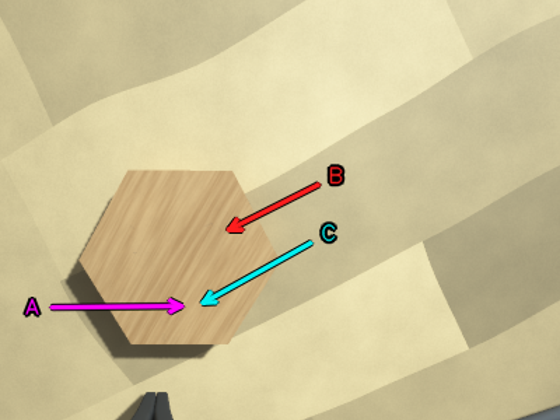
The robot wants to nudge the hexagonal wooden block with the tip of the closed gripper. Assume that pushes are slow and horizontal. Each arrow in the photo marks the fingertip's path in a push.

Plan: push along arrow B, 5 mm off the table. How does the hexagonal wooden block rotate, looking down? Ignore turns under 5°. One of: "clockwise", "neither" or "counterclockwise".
neither
